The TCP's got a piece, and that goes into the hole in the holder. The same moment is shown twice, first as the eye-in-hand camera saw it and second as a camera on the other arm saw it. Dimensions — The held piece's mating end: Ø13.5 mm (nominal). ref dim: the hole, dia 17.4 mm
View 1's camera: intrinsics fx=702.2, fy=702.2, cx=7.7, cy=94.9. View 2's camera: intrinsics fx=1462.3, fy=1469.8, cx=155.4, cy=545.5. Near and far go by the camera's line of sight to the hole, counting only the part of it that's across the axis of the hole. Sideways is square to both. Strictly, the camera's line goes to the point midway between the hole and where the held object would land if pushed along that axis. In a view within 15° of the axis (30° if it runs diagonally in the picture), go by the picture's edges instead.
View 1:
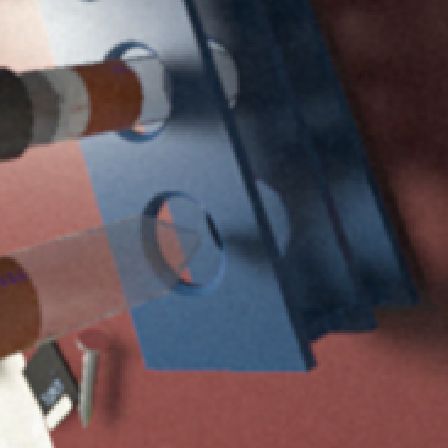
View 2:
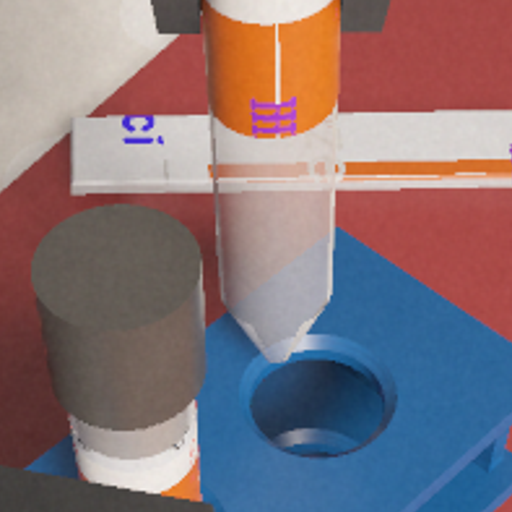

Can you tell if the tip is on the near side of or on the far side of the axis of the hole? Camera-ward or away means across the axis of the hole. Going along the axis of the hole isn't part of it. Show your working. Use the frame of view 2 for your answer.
View 2: tip at (276, 353), hole at (317, 394)
View 1: tip at (193, 239), hole at (180, 243)
Let g be the gap along the axis, d the offset away from view 2's camera, and s the offset to the right in view 2
s ≈ -5.4 mm
In view 2 it looks 5.0 mm out along the axis: 0.63 g + 0.78 d + 0.02 s = 5.0
In view 1 it looks -2.4 mm out along the axis: 0.69 g - 0.41 d + 0.59 s = -2.4
Solving: g = 3.4 mm, d = 3.8 mm
=> Far side

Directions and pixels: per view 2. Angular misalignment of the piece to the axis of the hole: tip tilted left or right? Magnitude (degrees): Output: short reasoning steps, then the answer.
Tip at (276, 353)
50 mm back along its center line: (271, 20)
If it were straight, that would be at (283, 21)
The difference has a component of 11.6 px left
At about 10.1 px/mm, that's 11.6 / 10.1 = 1.1 mm
Its rear end leans asin(1.1 / 50) = 1° that way, so its tip points right
=> Right, 1°

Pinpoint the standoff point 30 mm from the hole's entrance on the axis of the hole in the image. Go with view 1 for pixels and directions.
(59, 287)

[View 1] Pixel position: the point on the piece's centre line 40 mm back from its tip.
(16, 300)

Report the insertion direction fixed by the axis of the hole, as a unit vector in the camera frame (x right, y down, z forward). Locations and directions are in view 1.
[0.80, -0.12, 0.59]

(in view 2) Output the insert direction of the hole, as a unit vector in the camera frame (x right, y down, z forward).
[0.06, 0.54, 0.84]

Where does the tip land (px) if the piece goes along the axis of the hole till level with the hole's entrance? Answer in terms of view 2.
(276, 370)

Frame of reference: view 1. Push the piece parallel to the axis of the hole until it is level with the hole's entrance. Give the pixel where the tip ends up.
(205, 235)
